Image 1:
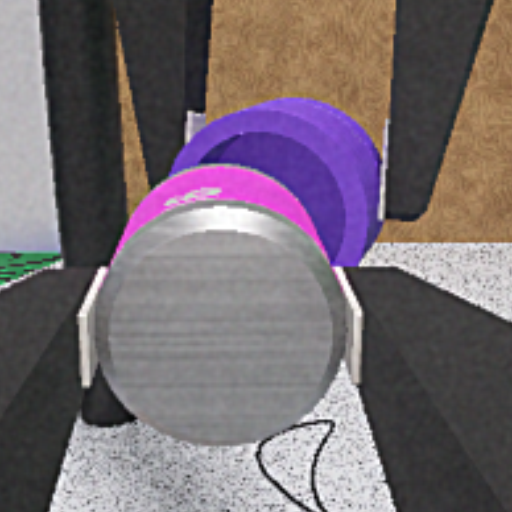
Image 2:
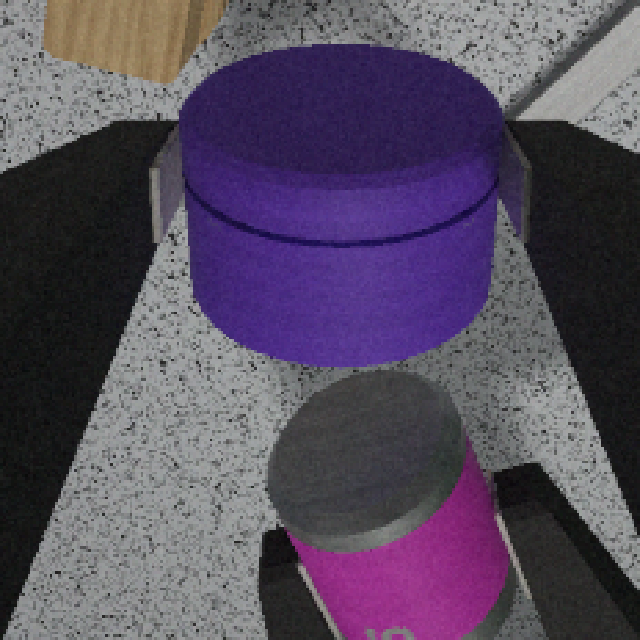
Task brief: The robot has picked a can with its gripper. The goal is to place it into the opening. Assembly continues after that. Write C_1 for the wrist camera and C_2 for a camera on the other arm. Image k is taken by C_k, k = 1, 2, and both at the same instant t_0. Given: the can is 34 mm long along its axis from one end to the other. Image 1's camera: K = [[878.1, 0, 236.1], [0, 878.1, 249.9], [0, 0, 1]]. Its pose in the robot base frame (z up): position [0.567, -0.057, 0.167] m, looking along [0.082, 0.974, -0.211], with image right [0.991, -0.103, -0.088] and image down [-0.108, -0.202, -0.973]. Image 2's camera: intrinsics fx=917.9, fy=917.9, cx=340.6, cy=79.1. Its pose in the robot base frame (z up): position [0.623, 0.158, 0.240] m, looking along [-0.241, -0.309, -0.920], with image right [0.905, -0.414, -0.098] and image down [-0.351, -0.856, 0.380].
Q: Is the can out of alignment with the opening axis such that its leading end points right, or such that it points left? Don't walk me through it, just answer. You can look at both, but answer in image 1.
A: left
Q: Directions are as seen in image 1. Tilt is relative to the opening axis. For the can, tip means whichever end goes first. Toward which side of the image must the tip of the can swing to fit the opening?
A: Right
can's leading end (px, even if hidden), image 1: [220, 257]
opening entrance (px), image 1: [262, 216]
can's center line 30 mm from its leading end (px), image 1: [220, 325]
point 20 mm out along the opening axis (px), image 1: [226, 242]
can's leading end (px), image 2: [357, 435]
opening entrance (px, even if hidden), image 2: [341, 265]
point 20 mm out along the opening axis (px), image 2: [341, 384]
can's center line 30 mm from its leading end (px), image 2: [420, 574]
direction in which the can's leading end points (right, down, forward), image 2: [-0.34, -0.86, -0.38]
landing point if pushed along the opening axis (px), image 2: [358, 265]
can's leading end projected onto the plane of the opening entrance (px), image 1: [274, 216]
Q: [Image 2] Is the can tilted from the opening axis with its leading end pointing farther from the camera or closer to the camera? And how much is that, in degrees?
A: 0 degrees
